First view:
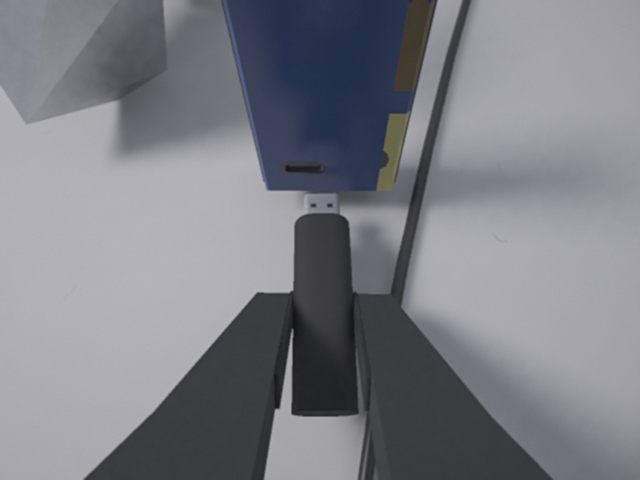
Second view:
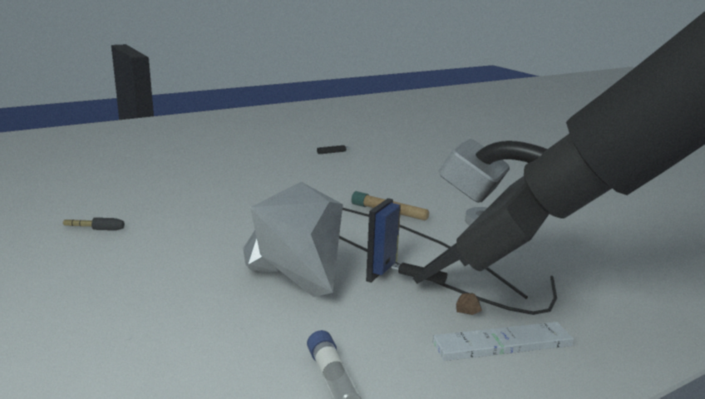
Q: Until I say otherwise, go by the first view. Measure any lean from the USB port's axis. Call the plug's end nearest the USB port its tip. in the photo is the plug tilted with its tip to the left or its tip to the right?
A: left

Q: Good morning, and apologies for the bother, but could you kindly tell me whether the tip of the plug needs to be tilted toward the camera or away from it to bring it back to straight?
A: Toward

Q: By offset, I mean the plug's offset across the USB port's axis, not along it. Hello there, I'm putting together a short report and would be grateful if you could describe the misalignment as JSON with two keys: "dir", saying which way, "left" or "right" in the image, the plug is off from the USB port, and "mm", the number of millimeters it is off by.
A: {"dir": "right", "mm": 4.3}

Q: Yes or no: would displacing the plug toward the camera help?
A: Yes
